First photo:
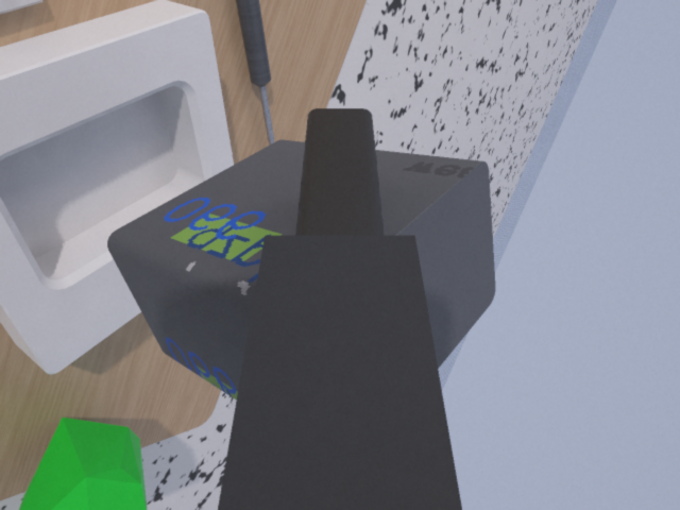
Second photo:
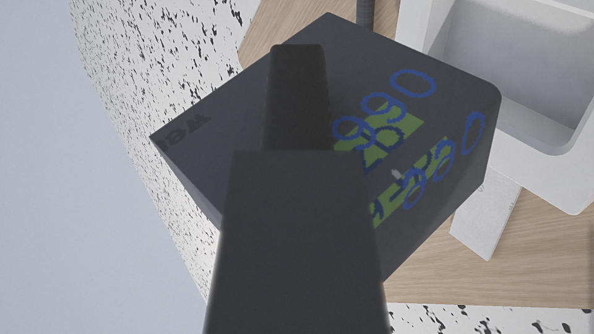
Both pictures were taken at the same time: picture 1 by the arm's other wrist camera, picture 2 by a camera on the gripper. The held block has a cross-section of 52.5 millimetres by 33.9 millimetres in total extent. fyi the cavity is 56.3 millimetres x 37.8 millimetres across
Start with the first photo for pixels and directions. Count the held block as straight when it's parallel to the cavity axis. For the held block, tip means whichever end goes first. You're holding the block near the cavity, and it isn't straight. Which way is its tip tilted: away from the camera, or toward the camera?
away
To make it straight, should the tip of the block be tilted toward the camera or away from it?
The tip should be tilted 14° toward the camera.
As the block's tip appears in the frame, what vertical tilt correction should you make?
Tip tilted up
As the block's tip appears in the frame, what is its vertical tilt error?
Tip tilted down
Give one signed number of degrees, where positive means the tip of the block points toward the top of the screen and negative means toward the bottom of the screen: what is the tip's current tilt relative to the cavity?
-7
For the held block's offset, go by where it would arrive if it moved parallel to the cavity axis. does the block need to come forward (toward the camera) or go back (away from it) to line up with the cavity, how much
forward, 2 mm
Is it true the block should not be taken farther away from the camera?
Yes
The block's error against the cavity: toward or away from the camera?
Away
